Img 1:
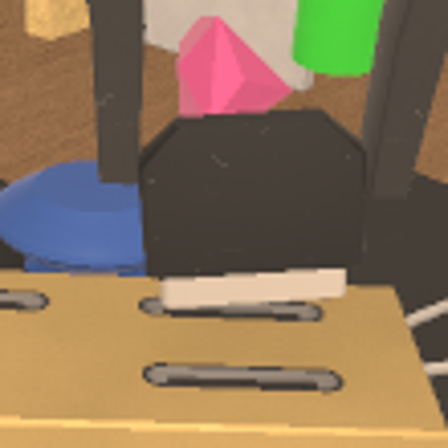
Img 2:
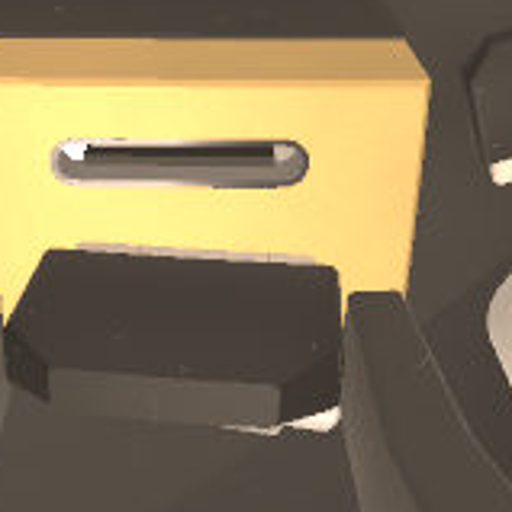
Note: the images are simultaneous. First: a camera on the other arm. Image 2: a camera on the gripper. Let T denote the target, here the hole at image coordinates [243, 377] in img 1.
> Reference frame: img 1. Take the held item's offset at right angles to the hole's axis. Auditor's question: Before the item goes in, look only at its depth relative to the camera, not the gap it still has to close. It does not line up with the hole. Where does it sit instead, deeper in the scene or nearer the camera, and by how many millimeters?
Deeper in the scene, 13.7 mm

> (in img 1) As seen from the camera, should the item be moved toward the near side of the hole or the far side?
near

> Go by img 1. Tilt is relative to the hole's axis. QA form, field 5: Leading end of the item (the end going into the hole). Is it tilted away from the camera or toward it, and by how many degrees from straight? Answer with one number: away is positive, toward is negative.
-3°

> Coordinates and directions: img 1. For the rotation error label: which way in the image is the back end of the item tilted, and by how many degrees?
Left, 7°

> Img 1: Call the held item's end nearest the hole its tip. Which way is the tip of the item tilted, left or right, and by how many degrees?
Right, 7 degrees

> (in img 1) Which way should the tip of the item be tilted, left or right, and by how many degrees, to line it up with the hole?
Left, 7 degrees
